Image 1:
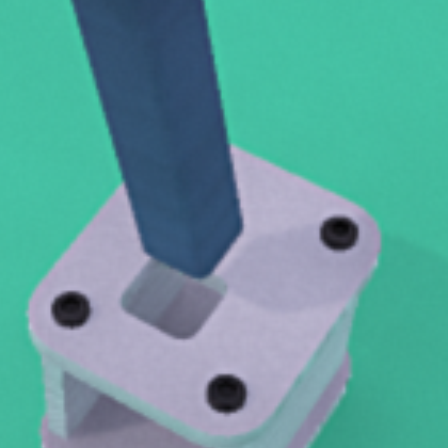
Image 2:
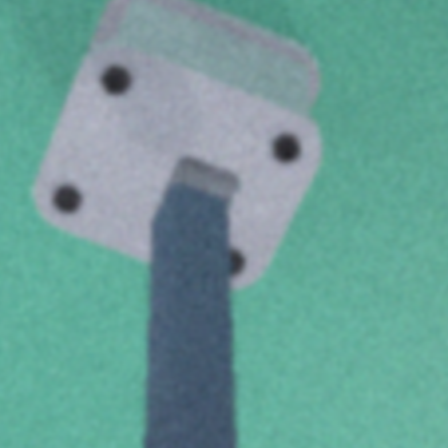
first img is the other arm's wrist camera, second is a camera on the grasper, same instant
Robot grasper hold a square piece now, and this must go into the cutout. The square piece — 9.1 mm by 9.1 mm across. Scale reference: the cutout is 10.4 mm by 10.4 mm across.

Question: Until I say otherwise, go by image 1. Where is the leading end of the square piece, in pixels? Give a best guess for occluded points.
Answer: (193, 239)
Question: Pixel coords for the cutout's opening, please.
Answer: (173, 294)
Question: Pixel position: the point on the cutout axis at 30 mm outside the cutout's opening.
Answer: (181, 126)
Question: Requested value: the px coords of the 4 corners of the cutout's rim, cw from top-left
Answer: (159, 245), (234, 283), (188, 346), (113, 305)
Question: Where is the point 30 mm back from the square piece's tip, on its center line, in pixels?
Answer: (152, 63)
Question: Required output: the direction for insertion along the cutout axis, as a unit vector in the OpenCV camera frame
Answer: [0.02, 0.55, 0.83]
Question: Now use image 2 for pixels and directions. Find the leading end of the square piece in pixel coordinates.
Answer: (189, 212)
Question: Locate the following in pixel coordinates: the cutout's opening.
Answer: (200, 193)
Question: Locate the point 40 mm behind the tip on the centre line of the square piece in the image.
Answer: (189, 403)
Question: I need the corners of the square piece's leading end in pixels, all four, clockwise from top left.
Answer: (174, 181), (228, 200), (204, 242), (151, 224)
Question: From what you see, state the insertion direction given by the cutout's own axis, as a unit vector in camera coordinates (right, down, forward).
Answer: [0.07, -0.63, 0.77]
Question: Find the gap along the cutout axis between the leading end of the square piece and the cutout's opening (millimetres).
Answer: 10.4 mm
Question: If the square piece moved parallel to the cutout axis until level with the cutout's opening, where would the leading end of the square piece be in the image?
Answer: (194, 182)
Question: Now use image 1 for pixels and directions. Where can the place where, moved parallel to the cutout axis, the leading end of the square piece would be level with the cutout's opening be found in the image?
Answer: (190, 291)
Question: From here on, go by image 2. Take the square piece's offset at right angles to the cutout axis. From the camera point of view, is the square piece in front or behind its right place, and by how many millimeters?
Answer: In front, 1.7 mm
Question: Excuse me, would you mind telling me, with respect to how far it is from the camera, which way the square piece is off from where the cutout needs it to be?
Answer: Too near the camera
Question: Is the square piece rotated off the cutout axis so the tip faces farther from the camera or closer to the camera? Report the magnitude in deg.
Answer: Closer, 8°
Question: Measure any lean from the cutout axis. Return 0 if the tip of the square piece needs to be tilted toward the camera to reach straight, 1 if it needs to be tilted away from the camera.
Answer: 1
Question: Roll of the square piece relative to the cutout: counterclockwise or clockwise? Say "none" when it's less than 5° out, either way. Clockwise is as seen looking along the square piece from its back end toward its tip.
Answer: none
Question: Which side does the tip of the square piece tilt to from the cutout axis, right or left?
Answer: Left
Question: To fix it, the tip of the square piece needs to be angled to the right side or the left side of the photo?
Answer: It needs to be angled to the right side.
